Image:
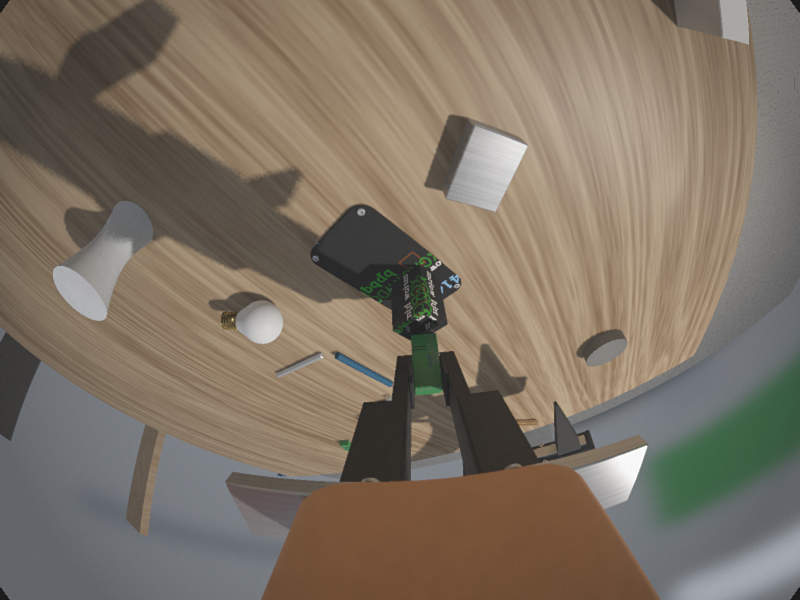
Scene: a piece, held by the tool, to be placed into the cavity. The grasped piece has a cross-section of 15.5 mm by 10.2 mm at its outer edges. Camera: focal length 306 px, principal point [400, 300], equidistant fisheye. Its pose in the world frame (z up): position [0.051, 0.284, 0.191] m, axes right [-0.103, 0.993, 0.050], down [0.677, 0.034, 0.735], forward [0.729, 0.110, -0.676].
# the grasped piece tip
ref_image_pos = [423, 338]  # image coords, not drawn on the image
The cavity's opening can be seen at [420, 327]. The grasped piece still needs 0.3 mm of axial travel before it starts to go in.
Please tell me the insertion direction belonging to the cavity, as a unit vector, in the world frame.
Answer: [0.00, 0.00, -1.00]

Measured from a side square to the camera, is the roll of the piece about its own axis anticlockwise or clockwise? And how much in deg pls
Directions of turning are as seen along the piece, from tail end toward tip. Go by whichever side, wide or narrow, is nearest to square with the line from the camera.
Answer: 1° clockwise

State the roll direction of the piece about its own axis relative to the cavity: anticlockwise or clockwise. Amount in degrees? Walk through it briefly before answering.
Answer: Across its tip, its midline runs from [412, 339] to [435, 337]
Matched to the cavity, that would run from [415, 343] to [432, 333]
So it's rolled about 40° clockwise
Answer: 40° clockwise

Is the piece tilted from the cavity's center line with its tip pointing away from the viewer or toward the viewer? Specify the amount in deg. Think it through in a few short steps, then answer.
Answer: Tip at [423, 338]
30 mm back along its center line: [427, 382]
If it were straight, that would be at [428, 381]
The difference has a component of 0.4 px away from the viewer
At about 0.8 px/mm, that's 0.4 / 0.8 = 0.5 mm
Its tail end leans asin(0.5 / 30) = 1° that way, so its tip points toward the viewer
Answer: 1° toward

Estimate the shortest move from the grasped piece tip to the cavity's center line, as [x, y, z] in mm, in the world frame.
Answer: [-10.5, -3.9, 0.0]

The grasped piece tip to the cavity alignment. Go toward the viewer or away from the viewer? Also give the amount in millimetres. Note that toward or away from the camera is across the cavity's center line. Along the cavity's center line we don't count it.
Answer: 11.1 mm toward

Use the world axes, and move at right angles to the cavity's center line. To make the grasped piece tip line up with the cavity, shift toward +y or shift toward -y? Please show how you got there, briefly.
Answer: Move to the right ≈ -1.4 mm, along [-0.23, 0.97, 0.00]
Move away from the viewer ≈ -11.1 mm, along [0.97, 0.23, 0.00]
y: -1.4 × 0.97 + -11.1 × 0.23 = -3.9 mm
Answer: -y
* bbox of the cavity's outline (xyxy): [403, 316, 437, 337]
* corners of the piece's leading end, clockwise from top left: [411, 335], [435, 333], [435, 341], [412, 343]
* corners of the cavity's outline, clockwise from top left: [403, 329], [424, 316], [437, 324], [416, 337]
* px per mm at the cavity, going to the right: 1.7
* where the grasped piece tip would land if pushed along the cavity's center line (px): [423, 337]
